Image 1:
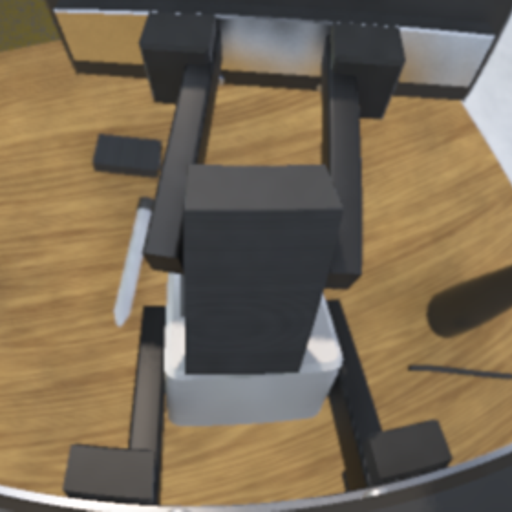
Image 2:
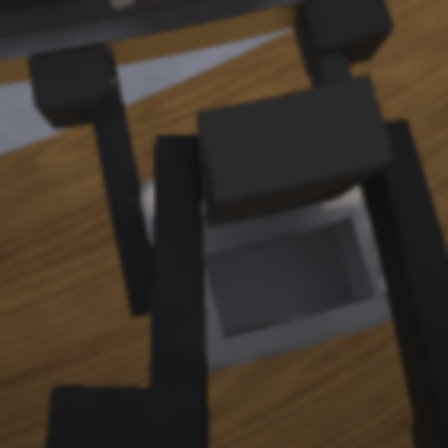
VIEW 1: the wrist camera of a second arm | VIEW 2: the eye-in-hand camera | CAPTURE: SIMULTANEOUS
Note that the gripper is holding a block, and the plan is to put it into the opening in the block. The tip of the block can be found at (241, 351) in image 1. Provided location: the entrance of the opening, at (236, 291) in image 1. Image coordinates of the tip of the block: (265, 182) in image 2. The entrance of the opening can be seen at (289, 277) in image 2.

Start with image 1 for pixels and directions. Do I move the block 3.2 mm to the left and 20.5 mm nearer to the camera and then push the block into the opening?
Not yet. That move goes the wrong way. Turn the block 2 degrees anticlockwise, as seen from its back end. Shift the block 3.2 mm to the left and 20.5 mm further from the camera. Then push it straight in.
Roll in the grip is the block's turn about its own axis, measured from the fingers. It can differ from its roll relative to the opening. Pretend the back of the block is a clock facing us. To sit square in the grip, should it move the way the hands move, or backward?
It should move the way the hands move, 9°.
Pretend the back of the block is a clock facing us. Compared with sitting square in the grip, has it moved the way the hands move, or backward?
It has moved backward, 9°.
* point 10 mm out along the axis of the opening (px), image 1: (238, 265)
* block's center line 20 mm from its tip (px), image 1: (248, 298)
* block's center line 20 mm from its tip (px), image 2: (275, 167)
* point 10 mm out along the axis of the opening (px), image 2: (295, 276)
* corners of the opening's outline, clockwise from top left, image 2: (202, 254), (351, 215), (376, 296), (223, 339)
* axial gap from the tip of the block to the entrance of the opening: 0.2 mm
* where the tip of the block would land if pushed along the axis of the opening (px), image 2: (265, 182)
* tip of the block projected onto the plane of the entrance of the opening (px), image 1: (241, 352)
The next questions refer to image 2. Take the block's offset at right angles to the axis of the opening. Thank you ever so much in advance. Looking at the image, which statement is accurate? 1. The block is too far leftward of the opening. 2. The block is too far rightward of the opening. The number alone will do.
1
